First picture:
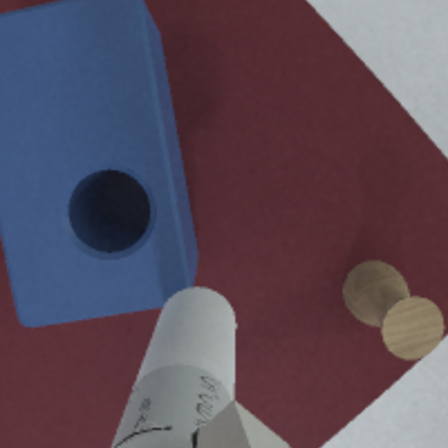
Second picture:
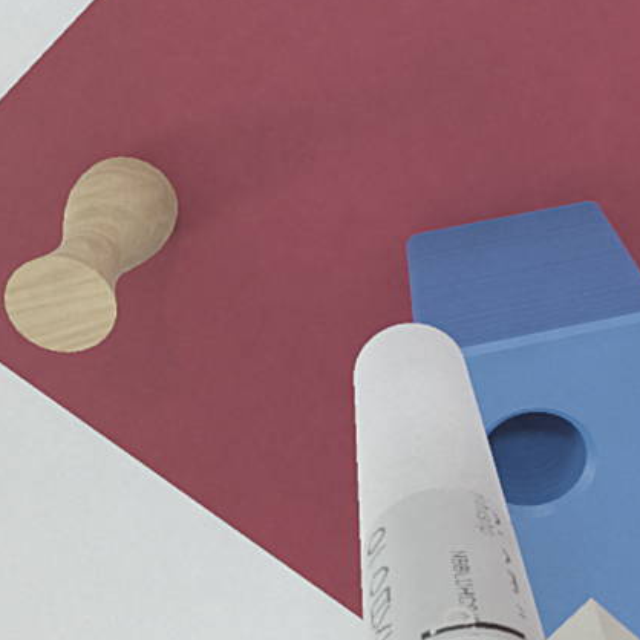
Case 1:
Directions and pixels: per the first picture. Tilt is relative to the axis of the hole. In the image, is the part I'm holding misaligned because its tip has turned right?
Yes

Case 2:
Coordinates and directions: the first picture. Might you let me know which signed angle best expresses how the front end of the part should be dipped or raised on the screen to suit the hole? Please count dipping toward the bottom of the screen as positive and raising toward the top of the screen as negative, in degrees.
+3°

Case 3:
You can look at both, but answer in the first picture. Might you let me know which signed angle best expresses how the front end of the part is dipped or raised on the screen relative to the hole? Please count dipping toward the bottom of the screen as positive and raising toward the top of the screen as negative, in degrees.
-3°

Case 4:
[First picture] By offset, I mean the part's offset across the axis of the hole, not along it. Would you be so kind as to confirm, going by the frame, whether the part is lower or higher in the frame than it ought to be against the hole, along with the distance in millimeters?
Lower, 28 mm

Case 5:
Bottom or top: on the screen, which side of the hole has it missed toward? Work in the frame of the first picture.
bottom

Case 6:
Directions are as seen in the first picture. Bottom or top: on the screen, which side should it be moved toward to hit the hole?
top

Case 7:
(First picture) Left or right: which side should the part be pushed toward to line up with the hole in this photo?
left

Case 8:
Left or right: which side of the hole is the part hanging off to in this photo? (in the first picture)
right

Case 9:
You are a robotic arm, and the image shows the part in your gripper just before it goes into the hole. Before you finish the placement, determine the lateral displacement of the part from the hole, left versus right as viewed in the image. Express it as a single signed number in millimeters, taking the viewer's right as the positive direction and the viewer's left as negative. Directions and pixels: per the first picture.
+25 mm
